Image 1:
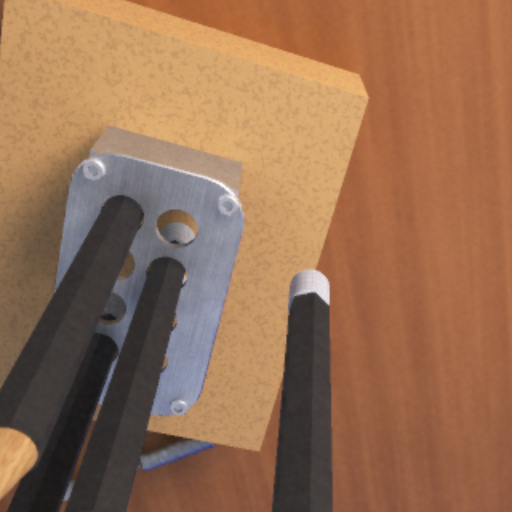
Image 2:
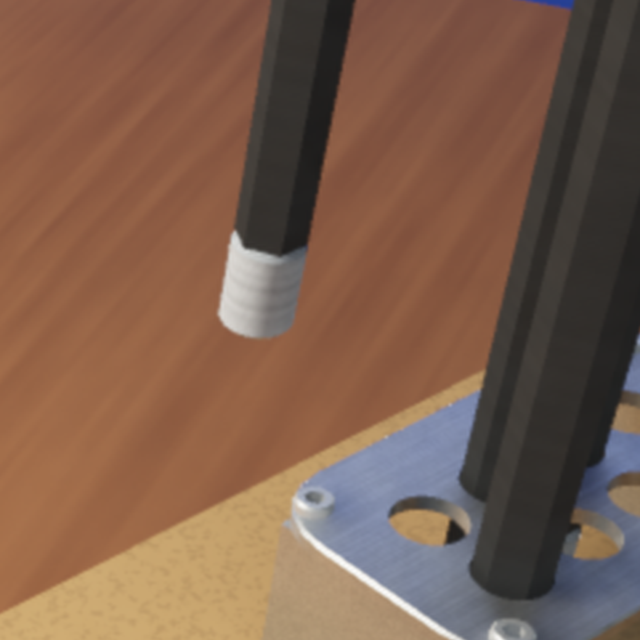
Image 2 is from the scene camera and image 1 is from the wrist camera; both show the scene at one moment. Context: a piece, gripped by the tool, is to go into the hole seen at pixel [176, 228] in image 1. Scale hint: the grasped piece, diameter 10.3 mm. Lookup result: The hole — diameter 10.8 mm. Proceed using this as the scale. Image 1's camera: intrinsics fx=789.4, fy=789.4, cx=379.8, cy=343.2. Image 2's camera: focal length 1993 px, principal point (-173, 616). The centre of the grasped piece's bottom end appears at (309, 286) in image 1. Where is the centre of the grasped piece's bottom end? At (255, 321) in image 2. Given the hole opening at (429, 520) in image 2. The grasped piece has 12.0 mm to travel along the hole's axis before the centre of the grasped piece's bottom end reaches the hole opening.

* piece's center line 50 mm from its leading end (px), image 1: (306, 385)
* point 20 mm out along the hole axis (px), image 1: (167, 259)
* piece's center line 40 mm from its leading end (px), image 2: (301, 62)
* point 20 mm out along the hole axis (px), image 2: (457, 396)
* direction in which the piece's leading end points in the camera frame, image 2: [0.00, 0.72, 0.69]
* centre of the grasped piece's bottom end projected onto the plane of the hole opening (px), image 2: (245, 392)
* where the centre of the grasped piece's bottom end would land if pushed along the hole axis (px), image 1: (308, 267)
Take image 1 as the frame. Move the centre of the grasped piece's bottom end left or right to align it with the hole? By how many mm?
left, 35.7 mm
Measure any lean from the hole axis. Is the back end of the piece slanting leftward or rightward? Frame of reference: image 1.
It slants leftward.
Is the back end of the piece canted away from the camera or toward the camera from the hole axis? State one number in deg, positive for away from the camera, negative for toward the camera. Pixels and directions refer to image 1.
-1
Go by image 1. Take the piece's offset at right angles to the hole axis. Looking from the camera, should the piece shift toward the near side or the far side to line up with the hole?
Near side
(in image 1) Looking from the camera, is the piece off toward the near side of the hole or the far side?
Far side
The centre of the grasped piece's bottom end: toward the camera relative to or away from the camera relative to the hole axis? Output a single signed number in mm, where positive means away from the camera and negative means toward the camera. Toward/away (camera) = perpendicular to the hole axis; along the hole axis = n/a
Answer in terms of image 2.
23.3
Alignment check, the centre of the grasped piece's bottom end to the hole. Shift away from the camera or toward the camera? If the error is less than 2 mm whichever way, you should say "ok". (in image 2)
toward
